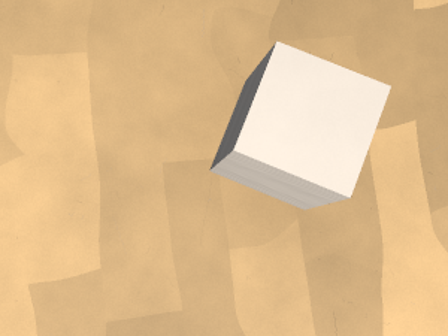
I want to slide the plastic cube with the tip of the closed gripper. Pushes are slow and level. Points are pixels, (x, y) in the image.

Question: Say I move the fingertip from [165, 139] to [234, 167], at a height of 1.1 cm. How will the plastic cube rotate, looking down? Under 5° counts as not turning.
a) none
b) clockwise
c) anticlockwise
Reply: c
